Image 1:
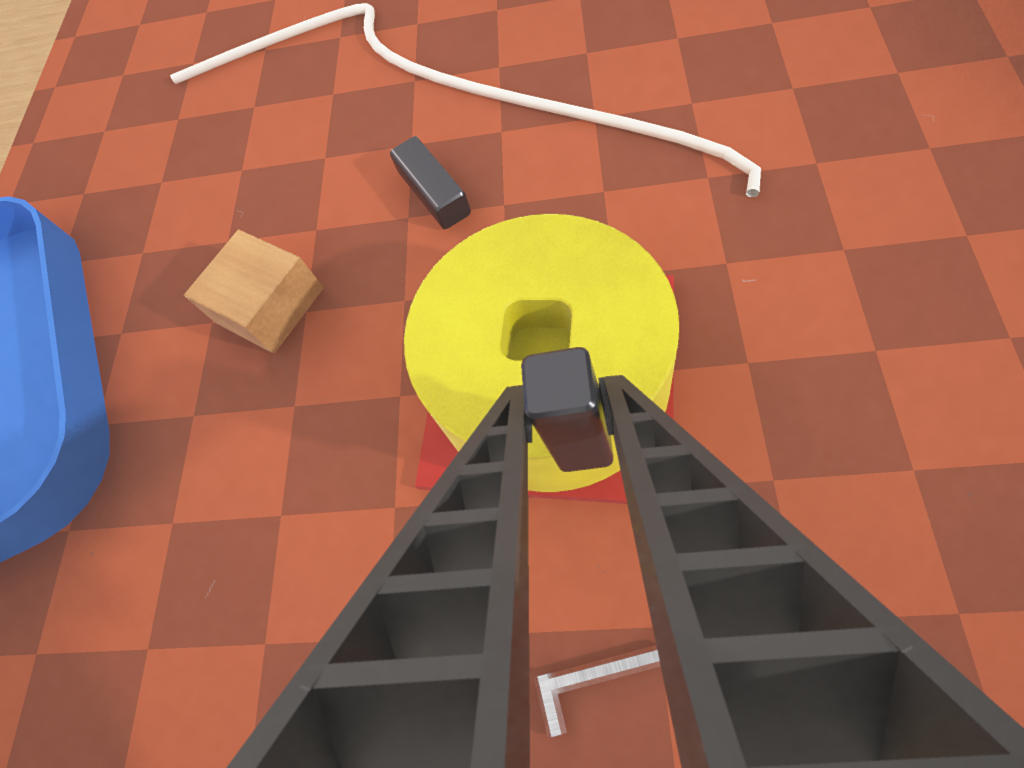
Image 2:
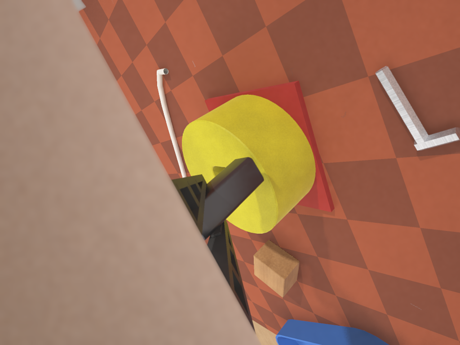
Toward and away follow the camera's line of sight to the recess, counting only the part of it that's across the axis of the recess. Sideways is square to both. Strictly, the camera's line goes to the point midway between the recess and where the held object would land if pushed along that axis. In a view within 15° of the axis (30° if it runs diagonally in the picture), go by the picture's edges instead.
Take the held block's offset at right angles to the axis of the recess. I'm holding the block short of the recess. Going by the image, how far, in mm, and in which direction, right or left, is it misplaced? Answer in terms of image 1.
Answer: 6 mm, right
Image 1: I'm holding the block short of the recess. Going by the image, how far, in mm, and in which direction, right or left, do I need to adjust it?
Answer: 6 mm, left
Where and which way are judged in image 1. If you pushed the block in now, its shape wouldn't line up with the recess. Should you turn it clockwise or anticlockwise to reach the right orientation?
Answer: Turn it clockwise.
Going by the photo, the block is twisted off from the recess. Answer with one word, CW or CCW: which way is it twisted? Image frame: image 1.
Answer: CCW
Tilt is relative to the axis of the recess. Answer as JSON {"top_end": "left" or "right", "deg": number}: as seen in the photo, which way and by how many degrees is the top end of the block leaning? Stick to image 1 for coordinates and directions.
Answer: {"top_end": "left", "deg": 4}
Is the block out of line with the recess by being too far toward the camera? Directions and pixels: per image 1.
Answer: Yes
